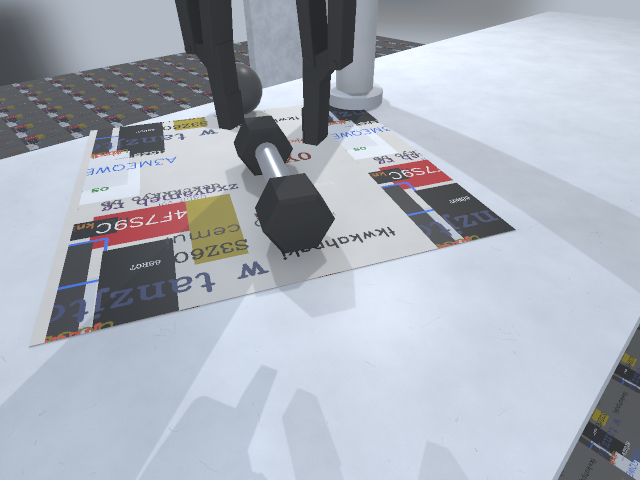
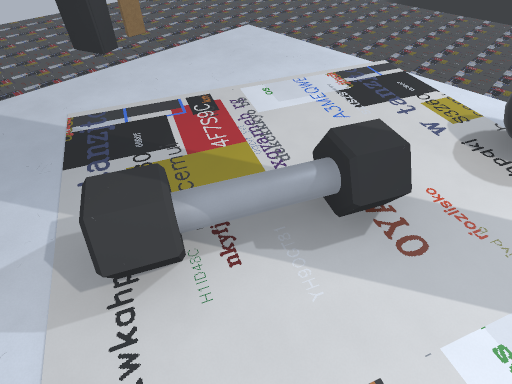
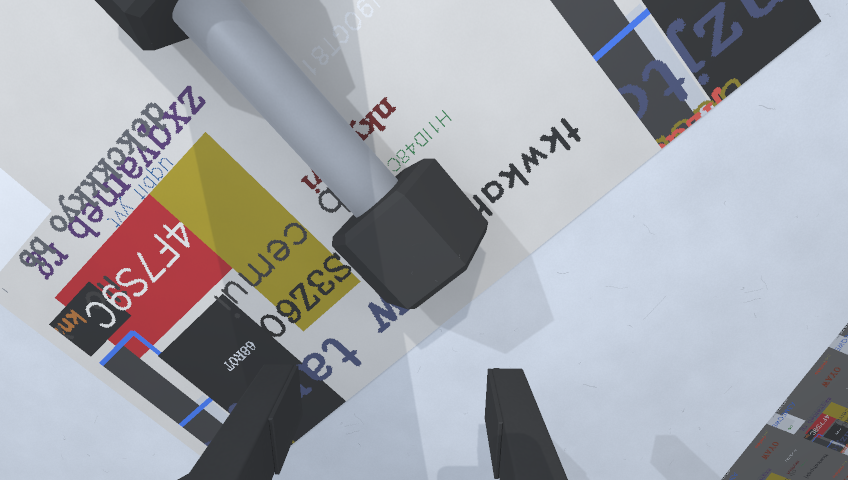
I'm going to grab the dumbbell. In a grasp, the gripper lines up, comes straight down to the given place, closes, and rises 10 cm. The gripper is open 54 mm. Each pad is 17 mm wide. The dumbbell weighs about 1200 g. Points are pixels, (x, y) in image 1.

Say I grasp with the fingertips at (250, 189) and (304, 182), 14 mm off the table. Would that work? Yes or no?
Yes

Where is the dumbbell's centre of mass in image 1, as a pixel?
(276, 174)
